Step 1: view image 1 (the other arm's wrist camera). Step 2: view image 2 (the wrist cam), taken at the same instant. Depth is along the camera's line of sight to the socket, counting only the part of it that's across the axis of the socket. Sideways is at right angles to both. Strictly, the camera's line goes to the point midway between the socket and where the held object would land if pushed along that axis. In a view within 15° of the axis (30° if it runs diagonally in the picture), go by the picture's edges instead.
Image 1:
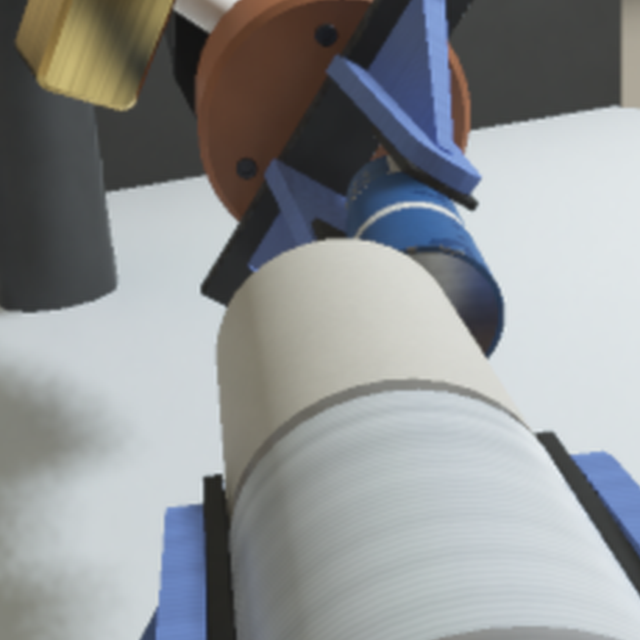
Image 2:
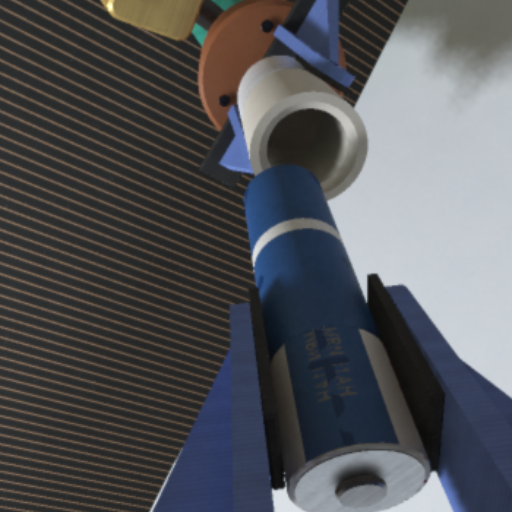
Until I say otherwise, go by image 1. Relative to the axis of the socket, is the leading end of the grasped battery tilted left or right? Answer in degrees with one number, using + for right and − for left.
-6
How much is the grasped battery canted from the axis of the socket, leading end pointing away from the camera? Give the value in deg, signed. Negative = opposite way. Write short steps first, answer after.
Leading end at (427, 319)
50 mm back along its center line: (400, 221)
If it were straight, that would be at (355, 193)
The difference has a component of 42.2 px away from the camera
At about 5.51 px/mm, that's 42.2 / 5.51 = 7.7 mm
Its rear end leans asin(7.7 / 50) = 9° that way, so its leading end points toward the camera
Answer: -9
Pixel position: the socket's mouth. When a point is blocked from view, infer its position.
(336, 351)
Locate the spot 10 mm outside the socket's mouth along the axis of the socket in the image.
(323, 315)
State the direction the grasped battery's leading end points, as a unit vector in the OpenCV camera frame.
[-0.10, 0.31, -0.95]
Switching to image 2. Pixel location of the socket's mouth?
(308, 151)
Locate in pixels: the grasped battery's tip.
(282, 197)
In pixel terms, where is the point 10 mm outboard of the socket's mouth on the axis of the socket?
(317, 165)
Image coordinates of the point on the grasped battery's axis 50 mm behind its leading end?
(332, 382)
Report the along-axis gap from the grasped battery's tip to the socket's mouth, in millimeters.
4.3 mm
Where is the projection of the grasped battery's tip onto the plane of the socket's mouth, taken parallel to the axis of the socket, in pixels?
(280, 190)
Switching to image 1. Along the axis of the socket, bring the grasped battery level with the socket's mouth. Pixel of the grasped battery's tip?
(436, 334)
